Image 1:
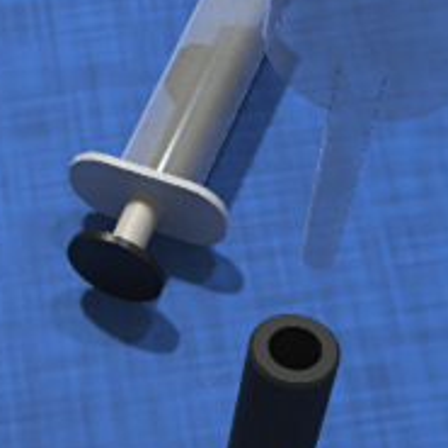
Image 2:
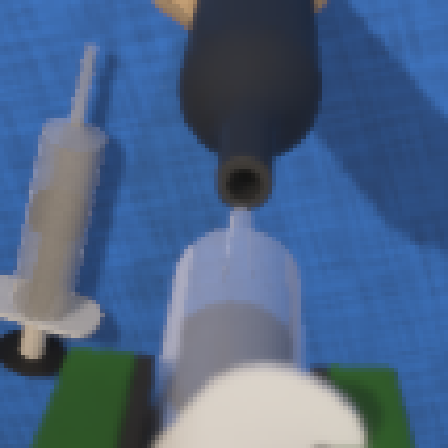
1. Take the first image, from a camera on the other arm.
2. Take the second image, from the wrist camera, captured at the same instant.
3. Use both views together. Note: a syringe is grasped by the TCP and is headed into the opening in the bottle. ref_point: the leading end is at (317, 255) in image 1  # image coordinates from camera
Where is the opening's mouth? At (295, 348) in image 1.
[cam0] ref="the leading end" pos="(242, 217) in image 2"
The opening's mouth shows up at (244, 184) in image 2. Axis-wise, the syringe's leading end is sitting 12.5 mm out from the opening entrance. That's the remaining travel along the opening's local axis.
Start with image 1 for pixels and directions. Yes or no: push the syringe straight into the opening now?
Yes. It's lined up and straight, so slide it straight in.
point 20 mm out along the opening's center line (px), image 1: (333, 192)
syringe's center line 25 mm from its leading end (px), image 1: (375, 19)
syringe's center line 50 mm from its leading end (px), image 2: (230, 391)
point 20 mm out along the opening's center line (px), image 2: (240, 238)
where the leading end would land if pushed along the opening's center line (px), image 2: (244, 184)
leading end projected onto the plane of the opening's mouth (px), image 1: (295, 348)
